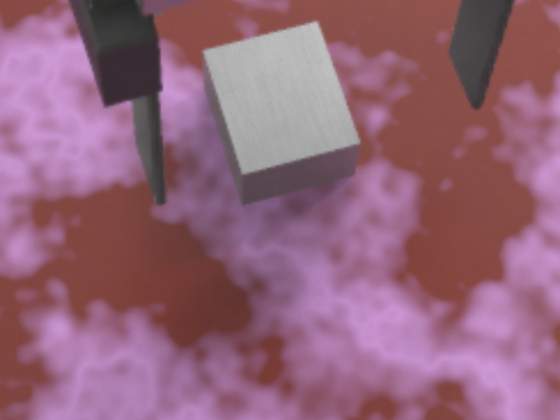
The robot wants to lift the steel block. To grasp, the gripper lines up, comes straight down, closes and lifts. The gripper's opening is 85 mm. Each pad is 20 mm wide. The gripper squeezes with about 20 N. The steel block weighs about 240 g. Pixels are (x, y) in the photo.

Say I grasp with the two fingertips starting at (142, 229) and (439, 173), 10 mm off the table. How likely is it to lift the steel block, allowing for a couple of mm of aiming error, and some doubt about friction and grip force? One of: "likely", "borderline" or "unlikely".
borderline
